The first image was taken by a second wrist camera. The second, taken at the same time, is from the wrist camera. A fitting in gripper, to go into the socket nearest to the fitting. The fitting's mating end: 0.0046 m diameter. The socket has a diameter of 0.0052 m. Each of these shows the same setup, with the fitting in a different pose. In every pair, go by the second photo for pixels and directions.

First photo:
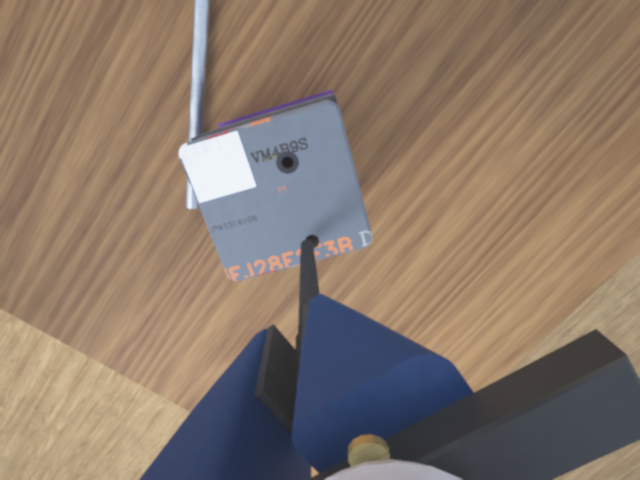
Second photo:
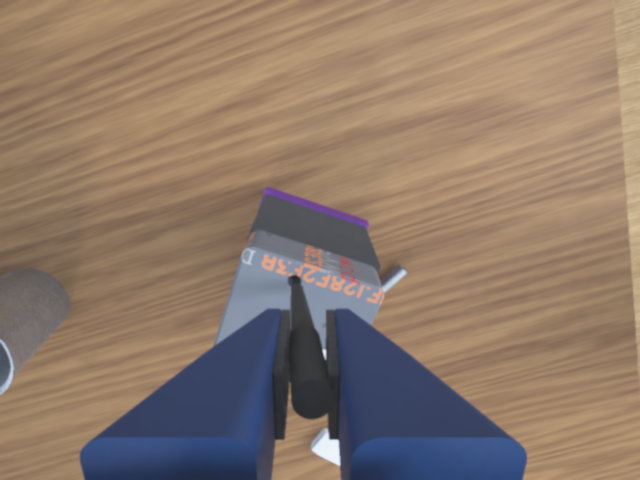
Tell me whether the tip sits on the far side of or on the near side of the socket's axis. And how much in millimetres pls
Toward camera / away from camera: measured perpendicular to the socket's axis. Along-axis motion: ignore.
Far side, 1.2 mm

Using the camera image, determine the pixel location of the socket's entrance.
(294, 281)

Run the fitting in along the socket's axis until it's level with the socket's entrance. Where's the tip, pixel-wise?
(297, 284)

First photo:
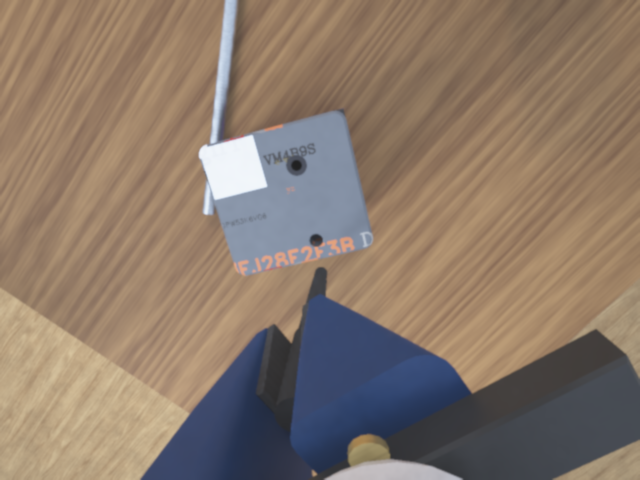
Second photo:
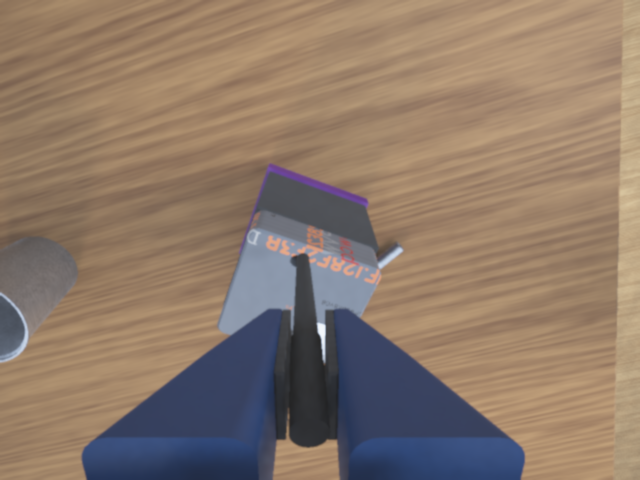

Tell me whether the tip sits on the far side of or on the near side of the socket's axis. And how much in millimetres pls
Near side, 8.2 mm

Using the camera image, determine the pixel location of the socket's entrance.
(296, 261)

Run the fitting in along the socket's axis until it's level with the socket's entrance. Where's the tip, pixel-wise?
(303, 242)

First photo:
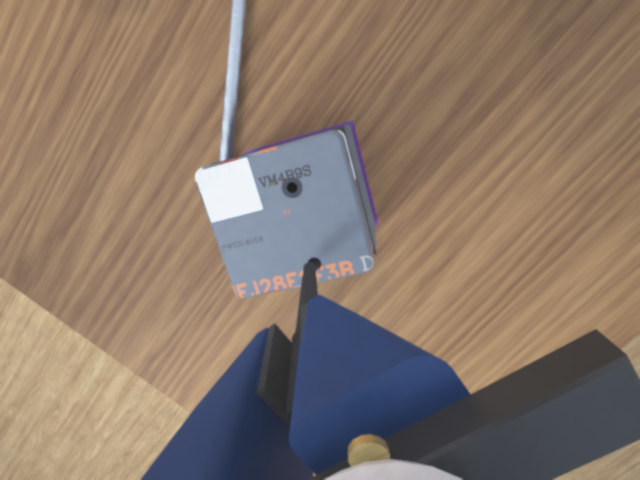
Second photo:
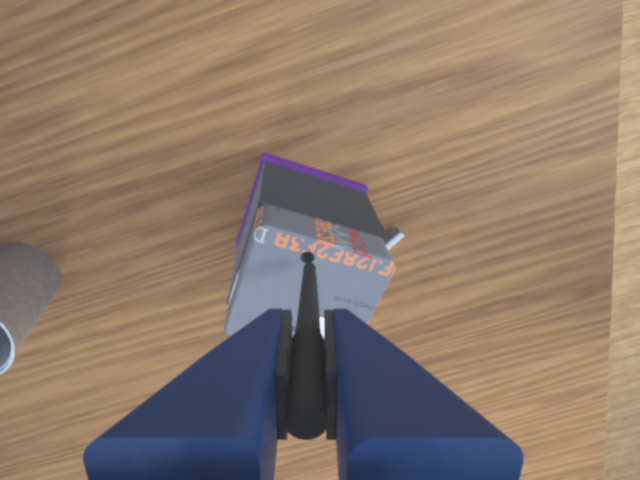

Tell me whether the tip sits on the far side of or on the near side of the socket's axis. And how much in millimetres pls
Far side, 1.1 mm

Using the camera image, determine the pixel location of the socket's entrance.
(307, 257)

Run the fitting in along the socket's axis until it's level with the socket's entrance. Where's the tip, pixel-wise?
(308, 260)

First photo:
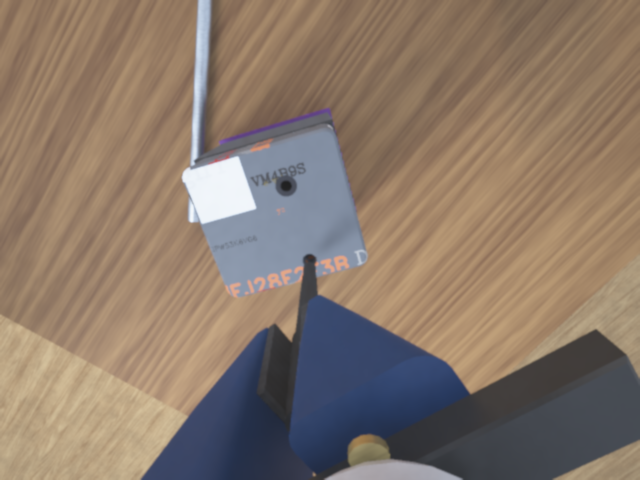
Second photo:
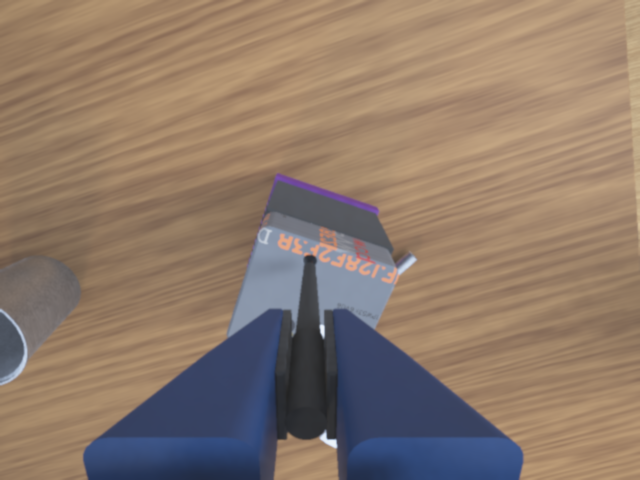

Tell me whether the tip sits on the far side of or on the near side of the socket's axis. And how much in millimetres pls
0.0 mm

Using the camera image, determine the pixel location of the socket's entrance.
(309, 260)

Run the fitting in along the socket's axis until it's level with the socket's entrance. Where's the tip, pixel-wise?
(309, 260)

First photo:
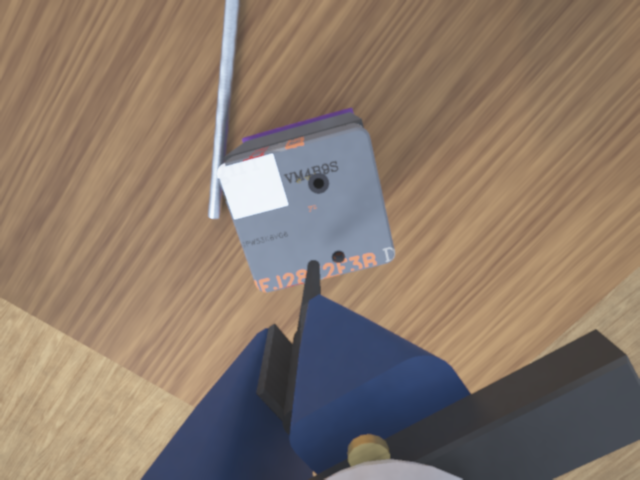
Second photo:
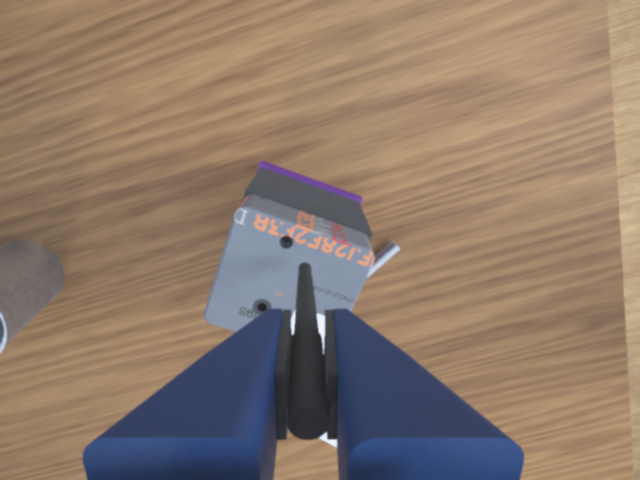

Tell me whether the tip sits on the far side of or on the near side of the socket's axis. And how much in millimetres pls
Far side, 5.2 mm

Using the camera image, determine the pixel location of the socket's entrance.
(286, 242)

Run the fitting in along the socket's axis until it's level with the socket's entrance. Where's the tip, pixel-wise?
(305, 257)
